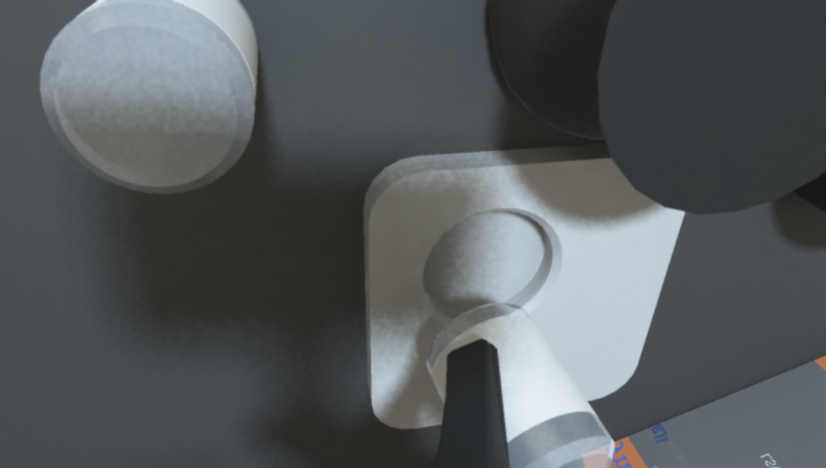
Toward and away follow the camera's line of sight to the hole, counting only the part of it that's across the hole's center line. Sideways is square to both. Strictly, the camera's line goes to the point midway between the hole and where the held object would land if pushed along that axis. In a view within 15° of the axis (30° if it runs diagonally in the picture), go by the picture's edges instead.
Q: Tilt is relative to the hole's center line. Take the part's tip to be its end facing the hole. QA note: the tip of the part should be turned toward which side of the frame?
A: Right
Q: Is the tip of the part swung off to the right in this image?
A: No.
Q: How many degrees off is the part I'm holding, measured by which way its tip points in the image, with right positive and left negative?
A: -4°
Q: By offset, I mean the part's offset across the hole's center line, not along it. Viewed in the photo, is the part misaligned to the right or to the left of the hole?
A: Left
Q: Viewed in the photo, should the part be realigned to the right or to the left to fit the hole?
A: Right
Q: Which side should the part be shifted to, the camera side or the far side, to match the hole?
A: The camera side, 4 mm.
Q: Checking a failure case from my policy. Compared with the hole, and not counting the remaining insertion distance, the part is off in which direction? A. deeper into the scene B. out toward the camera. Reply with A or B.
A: A
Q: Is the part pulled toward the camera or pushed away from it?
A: pushed
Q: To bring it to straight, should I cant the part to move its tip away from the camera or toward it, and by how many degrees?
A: Tip away from the camera, 13°
